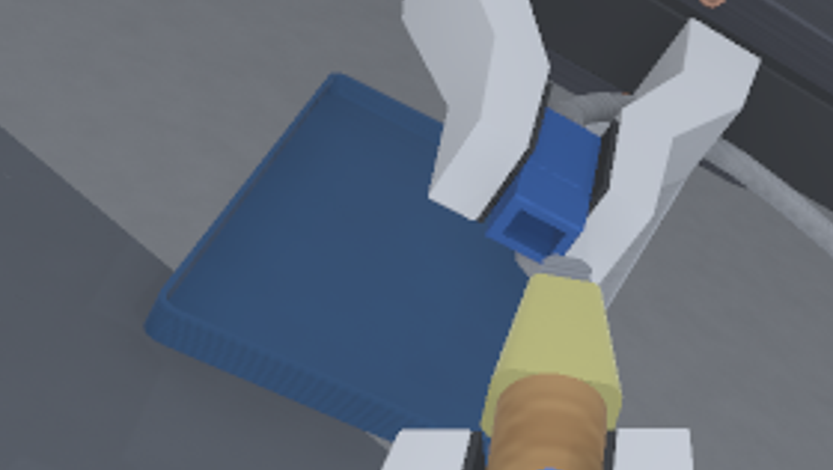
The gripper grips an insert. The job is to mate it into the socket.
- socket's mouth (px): (534, 234)
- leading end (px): (565, 264)
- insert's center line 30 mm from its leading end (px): (550, 428)
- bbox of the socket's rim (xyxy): [501, 209, 566, 258]
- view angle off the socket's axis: 38 deg
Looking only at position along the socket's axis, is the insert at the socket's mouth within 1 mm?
no
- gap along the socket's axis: 4 mm
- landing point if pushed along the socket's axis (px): (568, 247)
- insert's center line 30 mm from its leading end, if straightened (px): (531, 434)
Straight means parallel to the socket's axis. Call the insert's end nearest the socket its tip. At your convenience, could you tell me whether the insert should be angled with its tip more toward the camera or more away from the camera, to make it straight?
Toward
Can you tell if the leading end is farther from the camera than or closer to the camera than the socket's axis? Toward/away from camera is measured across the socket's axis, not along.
farther
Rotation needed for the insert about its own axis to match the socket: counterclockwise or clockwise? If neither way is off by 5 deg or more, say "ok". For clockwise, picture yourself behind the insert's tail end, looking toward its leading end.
clockwise
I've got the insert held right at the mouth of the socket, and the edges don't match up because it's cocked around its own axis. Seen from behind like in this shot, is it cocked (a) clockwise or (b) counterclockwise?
b
